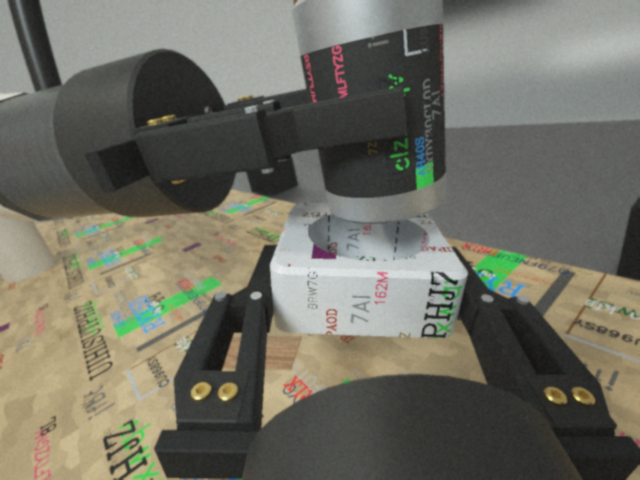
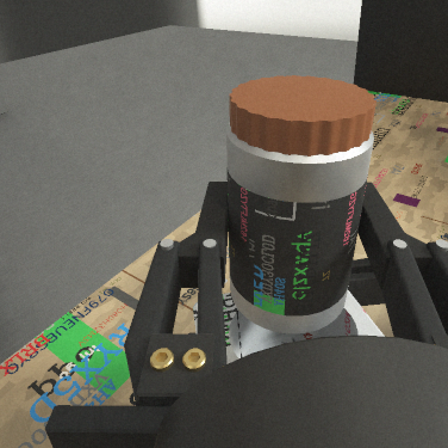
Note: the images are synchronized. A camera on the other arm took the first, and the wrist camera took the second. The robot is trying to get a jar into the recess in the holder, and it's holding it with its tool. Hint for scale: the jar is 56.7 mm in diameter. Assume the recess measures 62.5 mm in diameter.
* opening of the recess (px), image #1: (367, 232)
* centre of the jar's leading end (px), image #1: (385, 200)
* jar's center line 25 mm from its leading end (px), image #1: (380, 150)
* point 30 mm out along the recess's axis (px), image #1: (371, 175)
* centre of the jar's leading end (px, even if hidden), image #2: (287, 288)
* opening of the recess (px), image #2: (292, 328)
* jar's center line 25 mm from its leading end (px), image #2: (290, 248)
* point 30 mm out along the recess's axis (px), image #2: (289, 275)
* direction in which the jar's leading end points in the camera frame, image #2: [0.00, 0.87, 0.48]
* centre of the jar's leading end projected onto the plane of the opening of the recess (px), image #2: (288, 318)
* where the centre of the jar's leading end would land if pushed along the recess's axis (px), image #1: (382, 233)
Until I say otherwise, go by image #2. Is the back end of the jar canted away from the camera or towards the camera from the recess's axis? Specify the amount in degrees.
10 degrees towards
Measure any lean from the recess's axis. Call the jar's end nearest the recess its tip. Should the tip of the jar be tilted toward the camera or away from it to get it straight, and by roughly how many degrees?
Toward the camera, 10°
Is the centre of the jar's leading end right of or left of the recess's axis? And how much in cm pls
0.16 cm left
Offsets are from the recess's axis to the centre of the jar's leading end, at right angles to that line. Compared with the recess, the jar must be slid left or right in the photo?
Right
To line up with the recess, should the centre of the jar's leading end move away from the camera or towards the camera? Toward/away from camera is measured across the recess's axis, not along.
towards
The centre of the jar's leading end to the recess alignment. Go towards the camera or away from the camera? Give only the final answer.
towards
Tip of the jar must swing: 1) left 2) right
2
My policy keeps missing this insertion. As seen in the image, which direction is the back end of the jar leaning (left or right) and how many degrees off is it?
Right, 5 degrees
